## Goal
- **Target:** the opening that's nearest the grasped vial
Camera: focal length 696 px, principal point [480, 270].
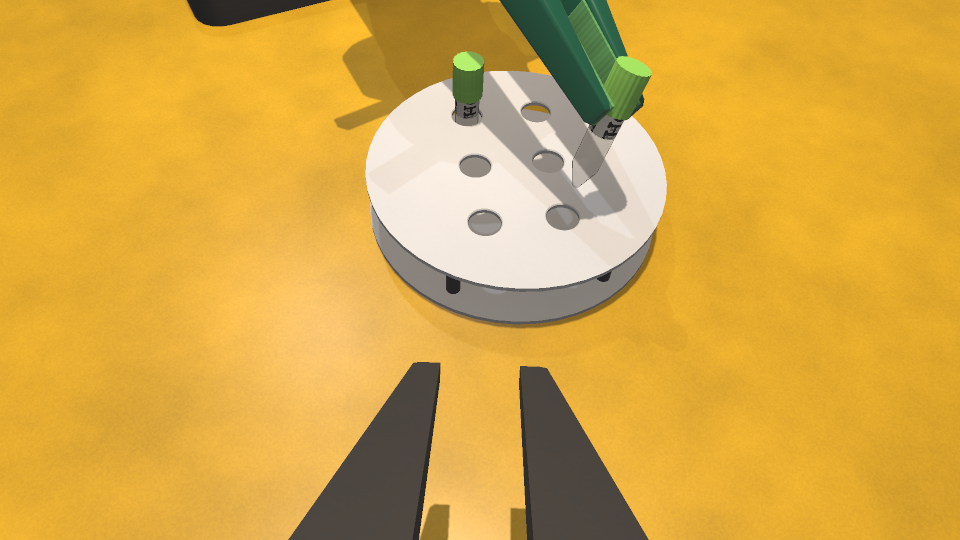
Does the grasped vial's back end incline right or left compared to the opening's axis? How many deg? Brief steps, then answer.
Lower end at [575, 185]
30 mm back along its center line: [613, 107]
If it were straight, that would be at [590, 115]
The difference has a component of 21.5 px right
At about 3.39 px/mm, that's 21.5 / 3.39 = 6.3 mm
Its back end leans asin(6.3 / 30) = 12° that way, so its lower end points left
So: right, 12°

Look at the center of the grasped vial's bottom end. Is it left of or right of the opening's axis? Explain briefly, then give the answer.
Lower end at [575, 185], opening at [562, 216]
Gap along the axis ≈ 12.1 mm
Pushed straight in, it lands at [569, 210]
Its miss has a component of 5.6 px right
Scale that way ≈ 2.95 px/mm
Offset = 5.6 / 2.95 = 1.9 mm
So: right

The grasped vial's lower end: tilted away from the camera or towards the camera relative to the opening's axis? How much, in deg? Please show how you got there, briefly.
If it were straight, the grasped vial would be seen about 44° from end-on
It's seen about 59° from end-on
Its back end leans 59 - 44 = 15° away from the camera, so its lower end points towards the camera
So: towards, 15°

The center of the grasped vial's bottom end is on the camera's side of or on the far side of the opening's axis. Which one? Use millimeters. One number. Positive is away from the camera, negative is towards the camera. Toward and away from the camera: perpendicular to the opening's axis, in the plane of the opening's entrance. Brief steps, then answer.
Lower end at [575, 185], opening at [562, 216]
Gap along the axis ≈ 12.1 mm
Pushed straight in, it lands at [569, 210]
Its miss has a component of 7.8 px away from the camera
Scale that way ≈ 2.19 px/mm
Offset = 7.8 / 2.19 = 3.6 mm
So: 3.6
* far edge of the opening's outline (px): [565, 204]
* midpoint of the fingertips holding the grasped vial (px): [616, 115]
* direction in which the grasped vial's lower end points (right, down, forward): [-0.30, 0.70, 0.65]
